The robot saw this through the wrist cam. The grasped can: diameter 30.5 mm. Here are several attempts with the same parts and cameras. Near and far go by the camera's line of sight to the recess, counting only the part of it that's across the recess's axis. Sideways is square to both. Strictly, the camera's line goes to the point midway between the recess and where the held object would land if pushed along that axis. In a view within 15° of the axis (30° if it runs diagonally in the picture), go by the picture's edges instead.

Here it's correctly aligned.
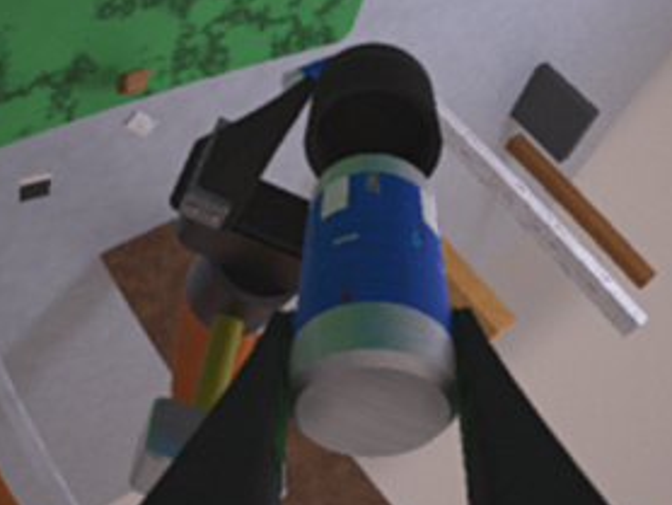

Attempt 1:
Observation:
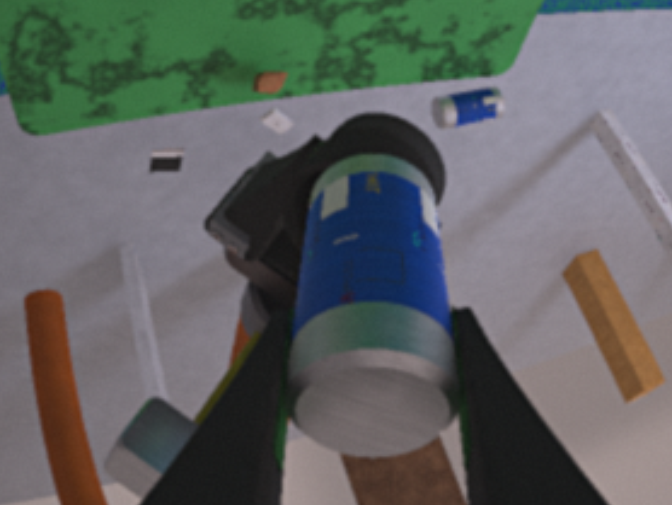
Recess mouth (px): (344, 225)
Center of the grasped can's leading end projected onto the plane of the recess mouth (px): (382, 189)
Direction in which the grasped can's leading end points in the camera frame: [-0.01, -0.60, 0.80]

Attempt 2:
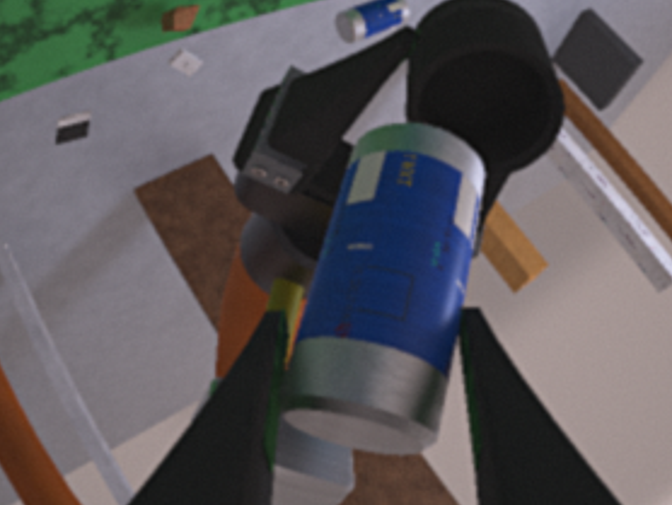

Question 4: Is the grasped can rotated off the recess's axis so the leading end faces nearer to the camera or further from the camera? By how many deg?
Nearer, 14.3°
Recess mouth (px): (485, 114)
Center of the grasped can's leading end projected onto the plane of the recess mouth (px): (419, 126)
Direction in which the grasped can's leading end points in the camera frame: [0.22, -0.83, 0.52]

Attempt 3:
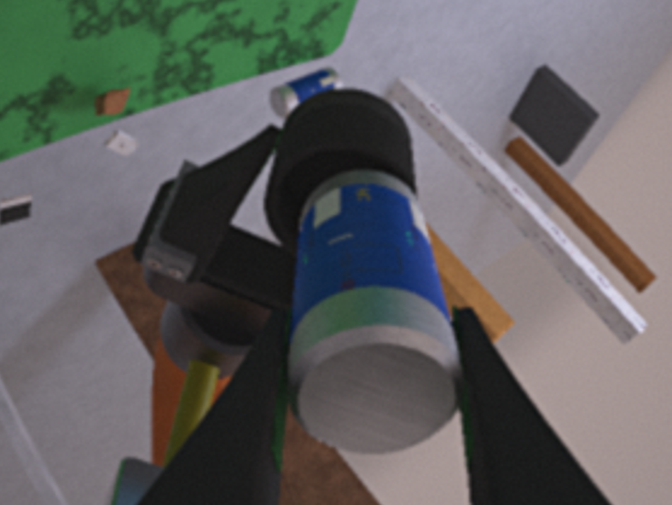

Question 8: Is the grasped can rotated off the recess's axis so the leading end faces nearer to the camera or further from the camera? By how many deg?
Further, 8.1°
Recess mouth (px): (340, 210)
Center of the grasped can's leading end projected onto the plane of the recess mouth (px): (362, 214)
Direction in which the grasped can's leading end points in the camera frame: [-0.06, -0.48, 0.88]

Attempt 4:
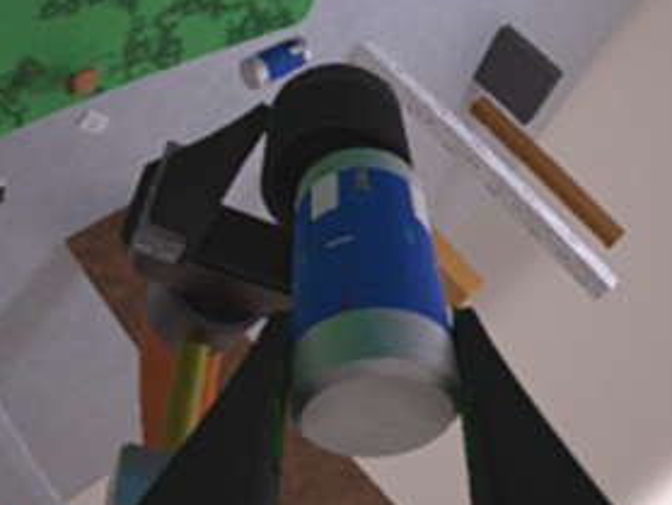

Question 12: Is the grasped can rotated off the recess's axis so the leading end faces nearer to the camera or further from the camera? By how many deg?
0.0°
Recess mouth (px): (337, 187)
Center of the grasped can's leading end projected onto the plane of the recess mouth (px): (358, 181)
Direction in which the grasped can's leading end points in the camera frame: [-0.07, -0.64, 0.76]

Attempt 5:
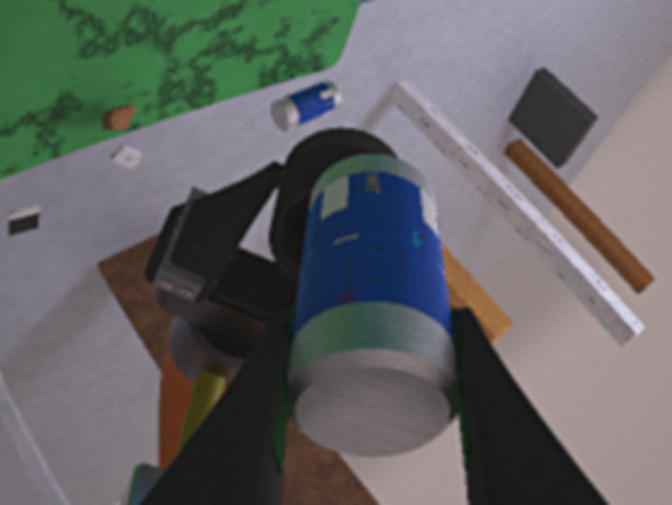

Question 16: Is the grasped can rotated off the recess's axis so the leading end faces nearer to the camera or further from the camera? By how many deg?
0.0°
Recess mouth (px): (338, 242)
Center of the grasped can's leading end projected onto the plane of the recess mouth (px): (372, 179)
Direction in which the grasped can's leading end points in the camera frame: [-0.01, -0.60, 0.80]

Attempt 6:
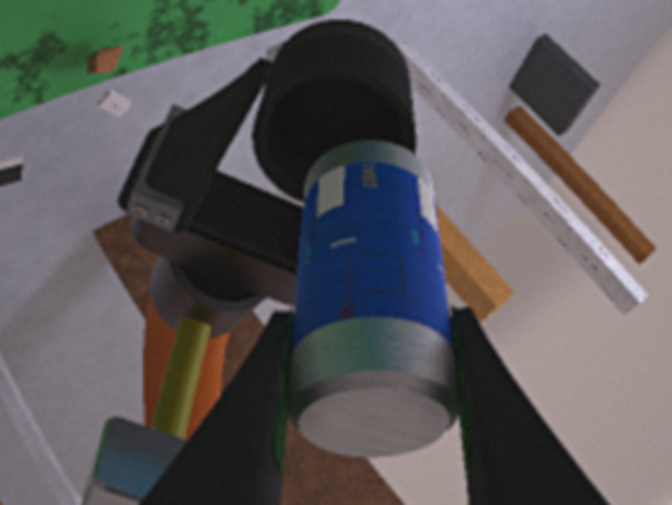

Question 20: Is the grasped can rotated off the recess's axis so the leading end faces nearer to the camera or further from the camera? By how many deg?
Nearer, 5.1°
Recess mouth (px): (333, 143)
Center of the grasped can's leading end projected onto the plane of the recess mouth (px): (368, 176)
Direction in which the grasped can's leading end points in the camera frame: [-0.03, -0.70, 0.71]

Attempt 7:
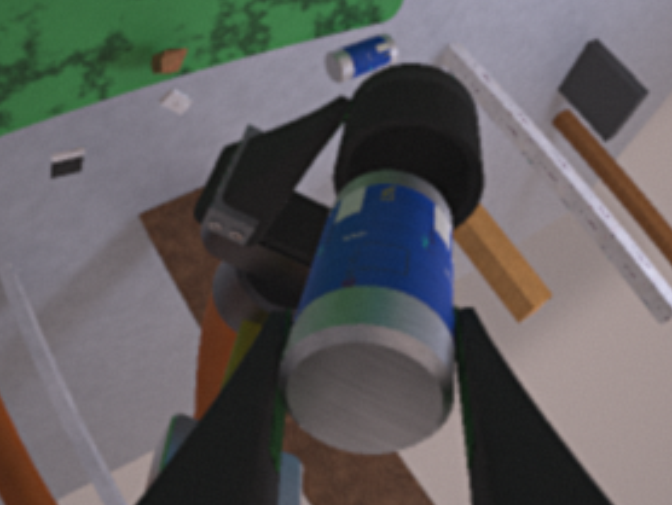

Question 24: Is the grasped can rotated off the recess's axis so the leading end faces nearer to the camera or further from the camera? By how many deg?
Further, 11.4°
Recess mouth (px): (408, 183)
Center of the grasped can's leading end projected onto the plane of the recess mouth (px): (393, 197)
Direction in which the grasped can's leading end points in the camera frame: [0.08, -0.48, 0.88]
